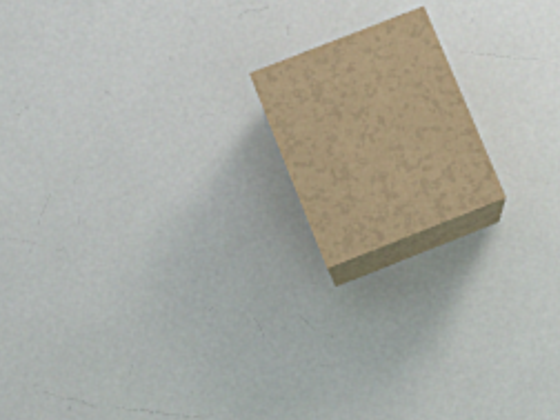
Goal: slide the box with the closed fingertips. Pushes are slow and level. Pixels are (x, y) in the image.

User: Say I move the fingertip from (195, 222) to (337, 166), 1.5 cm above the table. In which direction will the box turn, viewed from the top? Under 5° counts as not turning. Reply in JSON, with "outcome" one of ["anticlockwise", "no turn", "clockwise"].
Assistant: {"outcome": "no turn"}

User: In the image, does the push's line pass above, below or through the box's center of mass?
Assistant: Through it

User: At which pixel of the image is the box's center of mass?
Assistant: (378, 150)
